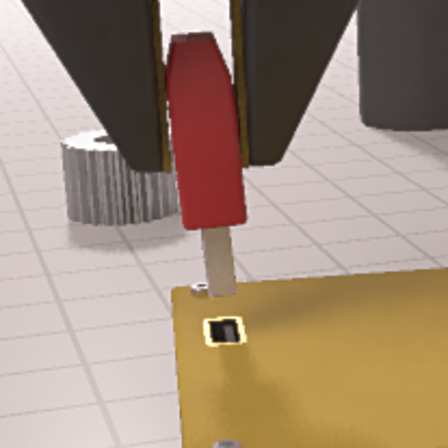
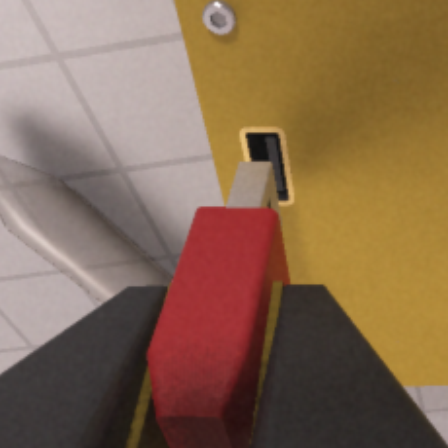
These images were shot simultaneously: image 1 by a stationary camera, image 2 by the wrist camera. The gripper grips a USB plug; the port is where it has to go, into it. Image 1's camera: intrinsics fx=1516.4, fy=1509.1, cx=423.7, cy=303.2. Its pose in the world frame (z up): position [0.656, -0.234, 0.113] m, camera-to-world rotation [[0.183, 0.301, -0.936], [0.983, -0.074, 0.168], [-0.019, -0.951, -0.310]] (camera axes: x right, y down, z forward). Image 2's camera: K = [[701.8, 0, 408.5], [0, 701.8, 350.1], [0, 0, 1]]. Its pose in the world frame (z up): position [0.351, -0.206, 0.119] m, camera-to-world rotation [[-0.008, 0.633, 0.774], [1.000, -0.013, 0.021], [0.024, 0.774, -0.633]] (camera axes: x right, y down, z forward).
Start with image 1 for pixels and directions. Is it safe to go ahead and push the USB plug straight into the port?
No. Tilt the USB plug's back end 3° right, pivoting on its tip. Move the USB plug 0.001 m to the near side. Then push it straight in.
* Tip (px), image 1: (221, 286)
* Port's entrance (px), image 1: (224, 331)
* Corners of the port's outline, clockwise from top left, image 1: (207, 320), (236, 318), (241, 342), (211, 344)
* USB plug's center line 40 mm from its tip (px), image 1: (193, 44)
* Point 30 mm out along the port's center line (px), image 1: (213, 154)
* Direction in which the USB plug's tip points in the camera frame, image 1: [0.07, 0.95, 0.31]
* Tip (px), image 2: (262, 196)
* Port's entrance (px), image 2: (268, 168)
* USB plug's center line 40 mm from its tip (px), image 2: (202, 434)
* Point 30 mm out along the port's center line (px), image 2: (242, 317)
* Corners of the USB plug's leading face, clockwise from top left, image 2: (239, 160), (272, 160), (283, 229), (253, 228)
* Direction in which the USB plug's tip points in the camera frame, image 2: [0.02, -0.77, 0.64]
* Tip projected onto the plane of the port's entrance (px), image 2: (267, 164)
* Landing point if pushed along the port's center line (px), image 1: (224, 329)
